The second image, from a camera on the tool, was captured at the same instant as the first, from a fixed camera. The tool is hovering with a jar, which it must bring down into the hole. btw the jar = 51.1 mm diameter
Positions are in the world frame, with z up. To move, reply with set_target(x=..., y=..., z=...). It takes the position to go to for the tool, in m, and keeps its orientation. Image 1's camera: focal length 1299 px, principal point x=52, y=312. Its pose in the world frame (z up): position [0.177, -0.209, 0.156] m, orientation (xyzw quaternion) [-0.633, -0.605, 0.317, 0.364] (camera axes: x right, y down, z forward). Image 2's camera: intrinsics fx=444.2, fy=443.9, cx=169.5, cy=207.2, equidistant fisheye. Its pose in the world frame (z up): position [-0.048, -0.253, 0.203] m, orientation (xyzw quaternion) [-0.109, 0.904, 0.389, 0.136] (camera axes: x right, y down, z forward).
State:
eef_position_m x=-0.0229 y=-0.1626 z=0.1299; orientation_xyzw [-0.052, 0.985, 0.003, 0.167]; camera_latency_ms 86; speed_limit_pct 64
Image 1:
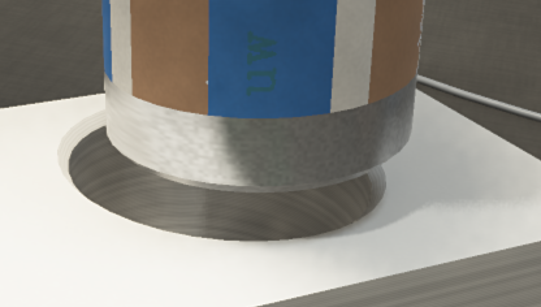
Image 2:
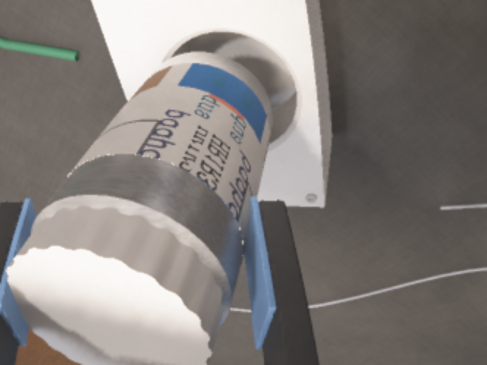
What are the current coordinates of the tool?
x=-0.0229 y=-0.1626 z=0.1299

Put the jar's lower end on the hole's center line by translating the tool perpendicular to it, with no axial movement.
set_target(x=-0.0286, y=-0.1669, z=0.1299)

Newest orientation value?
[-0.052, 0.985, 0.003, 0.167]
